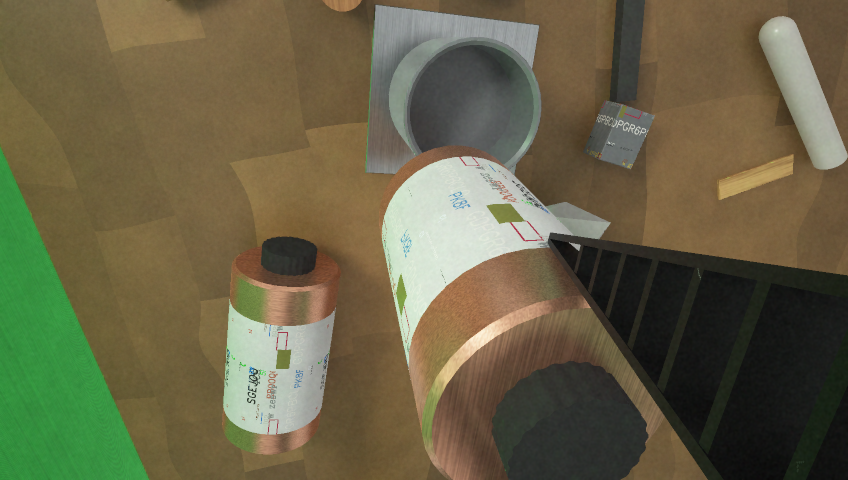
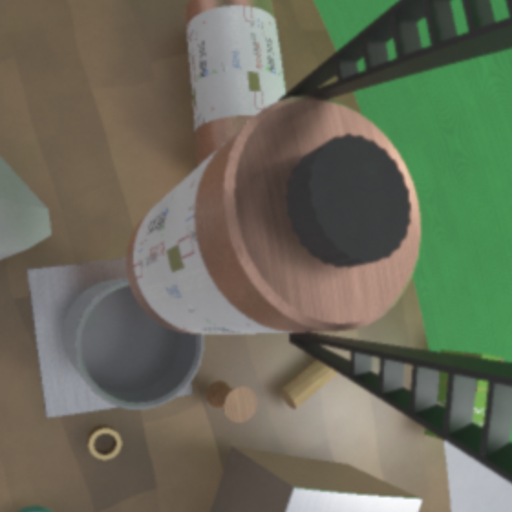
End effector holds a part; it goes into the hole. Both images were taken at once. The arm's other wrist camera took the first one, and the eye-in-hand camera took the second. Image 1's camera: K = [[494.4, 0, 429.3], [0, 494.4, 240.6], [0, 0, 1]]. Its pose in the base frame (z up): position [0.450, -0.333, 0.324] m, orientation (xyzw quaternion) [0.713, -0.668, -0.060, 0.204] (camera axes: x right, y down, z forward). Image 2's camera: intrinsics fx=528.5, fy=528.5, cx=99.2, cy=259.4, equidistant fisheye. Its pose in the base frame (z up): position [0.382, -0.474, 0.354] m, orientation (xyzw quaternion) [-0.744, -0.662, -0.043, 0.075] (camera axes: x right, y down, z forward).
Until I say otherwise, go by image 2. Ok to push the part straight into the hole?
Not yet. Tilt the part's rear end 4° toward the bottom of the picture, pivoting on its leading end. Shift the part 4.37 cm toward the bottom of the picture and 0.85 cm to the near side. Then slide it straight in.
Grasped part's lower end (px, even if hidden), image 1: (449,214)
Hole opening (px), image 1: (474,114)
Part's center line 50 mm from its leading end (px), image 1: (478,267)
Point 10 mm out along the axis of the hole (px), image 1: (479,116)
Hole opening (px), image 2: (141,344)
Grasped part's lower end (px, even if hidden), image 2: (191,264)
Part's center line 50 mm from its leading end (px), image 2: (233,248)
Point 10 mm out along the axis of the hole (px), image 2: (145,346)
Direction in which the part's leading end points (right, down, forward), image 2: [-0.16, 0.13, 0.98]
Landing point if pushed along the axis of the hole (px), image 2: (165,268)
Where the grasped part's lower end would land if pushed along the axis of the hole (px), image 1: (431,187)
